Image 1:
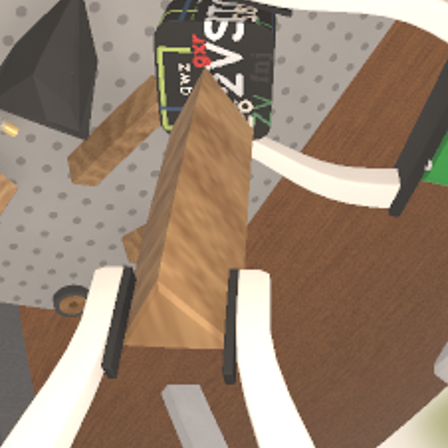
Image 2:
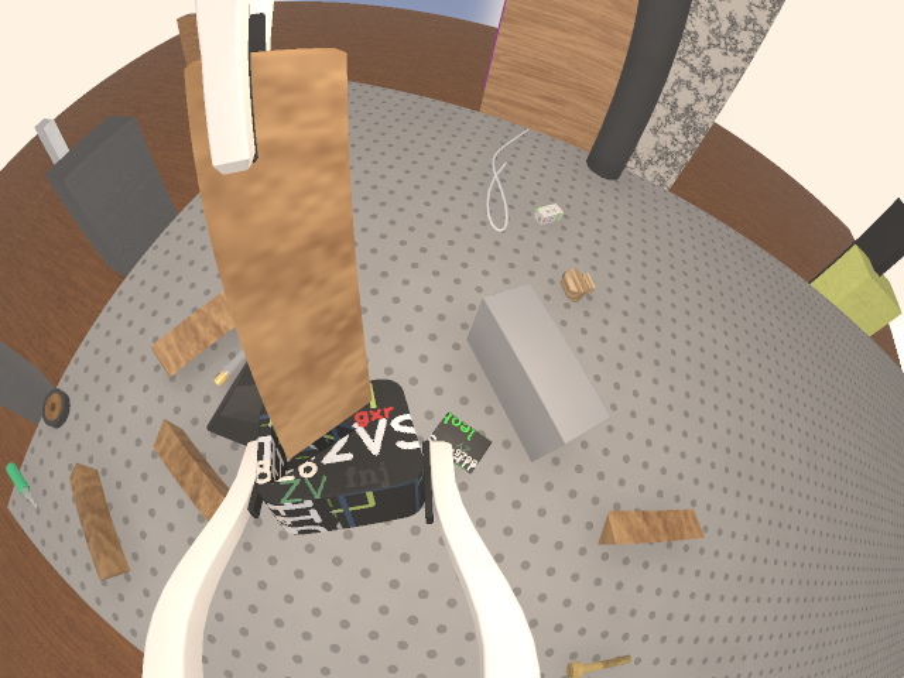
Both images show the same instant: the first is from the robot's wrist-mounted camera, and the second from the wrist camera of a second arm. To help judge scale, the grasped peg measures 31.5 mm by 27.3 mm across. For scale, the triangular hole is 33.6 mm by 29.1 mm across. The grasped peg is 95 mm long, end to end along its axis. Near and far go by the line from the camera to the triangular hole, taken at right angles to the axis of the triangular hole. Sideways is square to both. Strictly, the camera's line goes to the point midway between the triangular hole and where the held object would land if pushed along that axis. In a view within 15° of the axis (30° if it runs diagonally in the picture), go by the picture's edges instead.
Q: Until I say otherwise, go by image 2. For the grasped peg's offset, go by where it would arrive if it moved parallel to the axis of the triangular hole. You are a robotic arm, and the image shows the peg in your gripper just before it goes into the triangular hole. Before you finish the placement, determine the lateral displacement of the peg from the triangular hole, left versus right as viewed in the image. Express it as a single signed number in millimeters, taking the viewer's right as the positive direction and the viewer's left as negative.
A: +7.1 mm
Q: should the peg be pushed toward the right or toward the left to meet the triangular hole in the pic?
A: toward the left
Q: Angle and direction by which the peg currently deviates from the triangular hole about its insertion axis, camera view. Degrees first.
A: 4° counterclockwise
